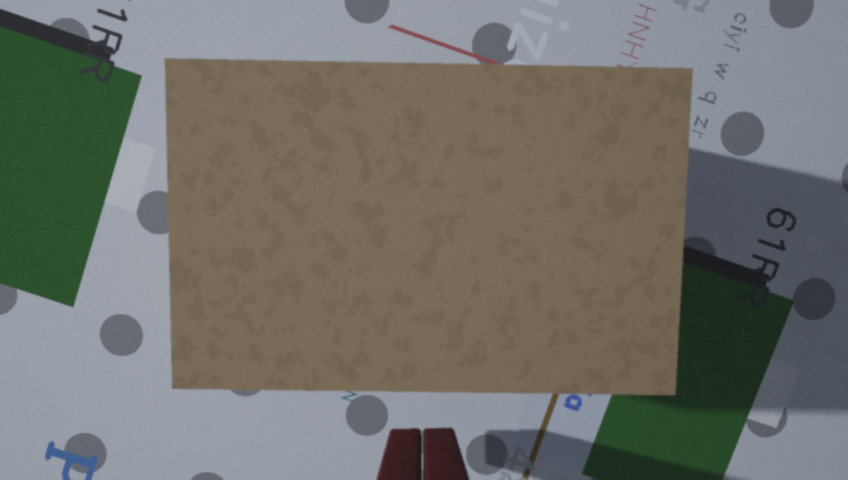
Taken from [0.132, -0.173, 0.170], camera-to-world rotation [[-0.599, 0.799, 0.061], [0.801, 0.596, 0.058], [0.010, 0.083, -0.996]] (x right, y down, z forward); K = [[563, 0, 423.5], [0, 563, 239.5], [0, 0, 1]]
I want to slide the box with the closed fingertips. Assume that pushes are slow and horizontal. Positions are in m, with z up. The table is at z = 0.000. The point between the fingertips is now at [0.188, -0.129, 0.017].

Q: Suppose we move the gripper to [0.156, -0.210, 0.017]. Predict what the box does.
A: It slides, and turns clockwise by about 40° (seen from above).

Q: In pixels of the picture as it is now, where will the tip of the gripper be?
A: [254, 182]

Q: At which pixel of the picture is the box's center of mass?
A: [424, 221]

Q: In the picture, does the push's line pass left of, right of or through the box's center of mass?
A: Left of it

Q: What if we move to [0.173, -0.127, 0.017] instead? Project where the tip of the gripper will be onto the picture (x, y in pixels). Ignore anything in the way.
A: [460, 409]
